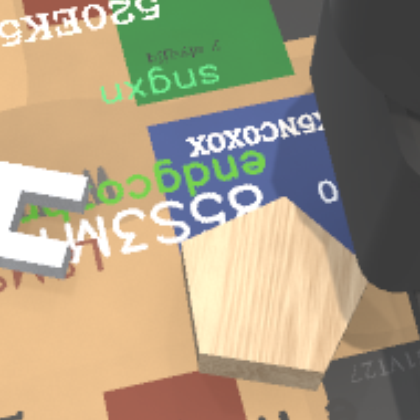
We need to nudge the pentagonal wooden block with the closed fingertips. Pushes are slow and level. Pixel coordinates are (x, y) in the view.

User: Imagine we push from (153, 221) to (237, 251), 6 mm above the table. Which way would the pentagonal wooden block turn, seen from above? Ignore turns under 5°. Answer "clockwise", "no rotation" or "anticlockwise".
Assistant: clockwise

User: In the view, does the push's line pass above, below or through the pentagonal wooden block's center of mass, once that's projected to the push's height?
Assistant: Above it

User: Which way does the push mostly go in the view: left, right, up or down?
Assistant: right
